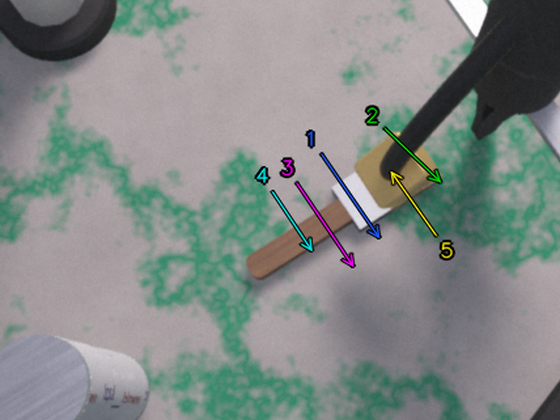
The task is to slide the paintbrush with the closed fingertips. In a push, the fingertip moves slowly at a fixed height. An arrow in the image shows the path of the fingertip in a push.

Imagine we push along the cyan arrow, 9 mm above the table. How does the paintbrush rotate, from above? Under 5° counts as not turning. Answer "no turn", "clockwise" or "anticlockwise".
anticlockwise
